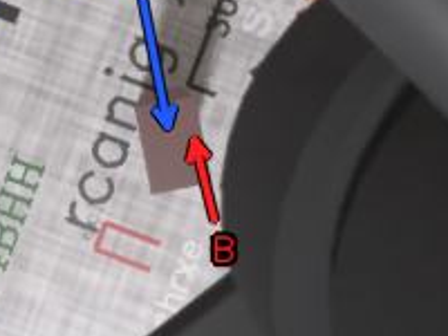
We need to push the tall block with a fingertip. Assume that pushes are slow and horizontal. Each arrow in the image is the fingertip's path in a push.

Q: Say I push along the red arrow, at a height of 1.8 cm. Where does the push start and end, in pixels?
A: From (214, 220) to (194, 140)

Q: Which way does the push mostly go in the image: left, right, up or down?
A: up

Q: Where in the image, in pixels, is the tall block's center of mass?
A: (168, 129)

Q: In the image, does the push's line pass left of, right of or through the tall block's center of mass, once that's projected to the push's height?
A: Right of it

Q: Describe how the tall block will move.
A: It slides, and turns counterclockwise by about 10° (seen from above).
